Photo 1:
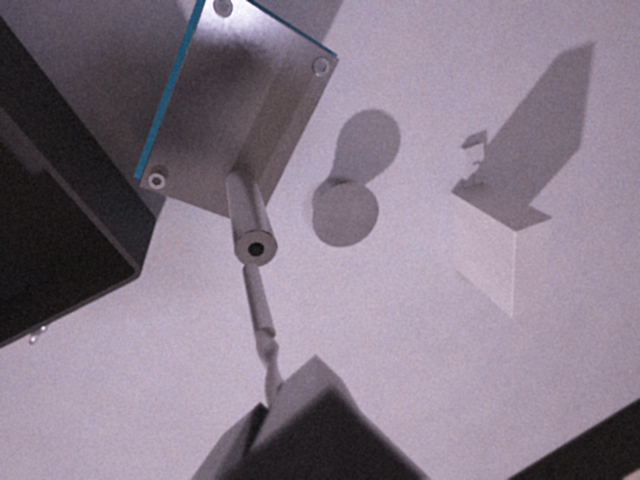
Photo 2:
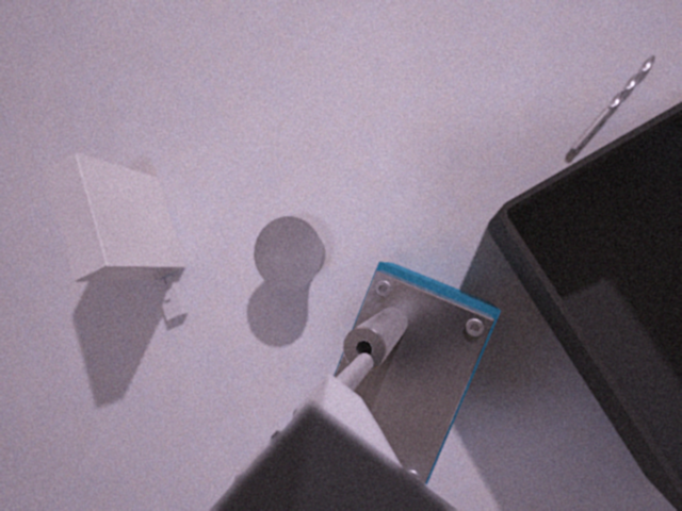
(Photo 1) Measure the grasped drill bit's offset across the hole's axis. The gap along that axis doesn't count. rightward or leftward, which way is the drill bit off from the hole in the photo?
leftward
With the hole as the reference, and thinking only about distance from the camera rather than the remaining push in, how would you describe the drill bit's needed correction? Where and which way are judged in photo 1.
Further from the camera
